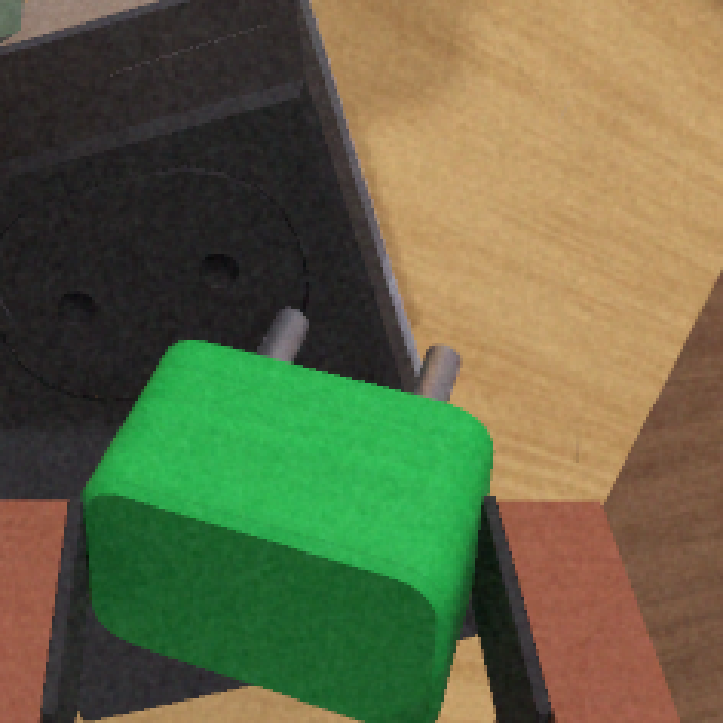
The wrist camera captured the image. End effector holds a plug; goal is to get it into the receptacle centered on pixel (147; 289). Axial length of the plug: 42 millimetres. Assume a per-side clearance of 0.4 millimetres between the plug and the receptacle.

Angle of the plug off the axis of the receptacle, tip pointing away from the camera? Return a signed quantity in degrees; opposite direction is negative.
-3.5

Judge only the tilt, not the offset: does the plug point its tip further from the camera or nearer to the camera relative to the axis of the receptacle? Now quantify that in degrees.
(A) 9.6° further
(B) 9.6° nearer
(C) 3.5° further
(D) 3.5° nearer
D

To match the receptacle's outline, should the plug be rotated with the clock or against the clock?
against

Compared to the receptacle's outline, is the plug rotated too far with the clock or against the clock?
with

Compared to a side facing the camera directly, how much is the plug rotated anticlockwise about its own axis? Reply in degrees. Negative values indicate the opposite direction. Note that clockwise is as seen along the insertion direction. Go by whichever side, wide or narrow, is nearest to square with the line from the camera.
14.6

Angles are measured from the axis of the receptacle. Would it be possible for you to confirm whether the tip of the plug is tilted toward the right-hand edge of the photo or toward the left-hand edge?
It is tilted toward the right-hand edge.

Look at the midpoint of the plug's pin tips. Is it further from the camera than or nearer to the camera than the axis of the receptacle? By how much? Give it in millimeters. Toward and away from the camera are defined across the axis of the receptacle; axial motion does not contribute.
Further, 4 mm

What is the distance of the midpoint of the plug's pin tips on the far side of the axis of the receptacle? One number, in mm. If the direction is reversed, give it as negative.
4

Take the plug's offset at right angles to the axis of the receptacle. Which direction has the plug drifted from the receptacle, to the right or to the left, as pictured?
It has drifted to the right.

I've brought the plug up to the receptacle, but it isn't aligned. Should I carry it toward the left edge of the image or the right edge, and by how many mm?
The left edge, 27 mm
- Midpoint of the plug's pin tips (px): (367, 337)
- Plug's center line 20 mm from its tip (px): (319, 453)
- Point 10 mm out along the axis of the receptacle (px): (143, 338)
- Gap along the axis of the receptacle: 7 mm
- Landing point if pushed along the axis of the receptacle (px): (362, 305)
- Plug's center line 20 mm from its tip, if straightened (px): (386, 451)
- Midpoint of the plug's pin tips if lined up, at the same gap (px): (144, 321)
